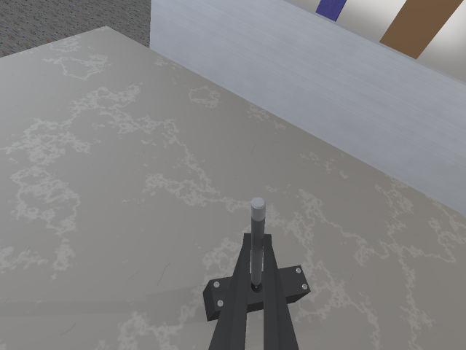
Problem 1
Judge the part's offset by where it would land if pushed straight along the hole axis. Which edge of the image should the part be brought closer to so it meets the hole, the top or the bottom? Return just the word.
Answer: top
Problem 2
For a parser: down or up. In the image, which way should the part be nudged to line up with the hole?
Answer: up
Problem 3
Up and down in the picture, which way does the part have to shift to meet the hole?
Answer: Up
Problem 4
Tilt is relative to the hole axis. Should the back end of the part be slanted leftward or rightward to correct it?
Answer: It should be slanted rightward.
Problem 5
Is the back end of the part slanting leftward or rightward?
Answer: It slants leftward.
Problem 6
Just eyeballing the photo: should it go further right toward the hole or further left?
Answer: It should go further right.
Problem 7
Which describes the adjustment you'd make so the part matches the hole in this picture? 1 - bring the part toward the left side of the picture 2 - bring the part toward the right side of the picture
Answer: 2
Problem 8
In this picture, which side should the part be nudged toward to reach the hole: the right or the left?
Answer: It should be nudged toward the right.
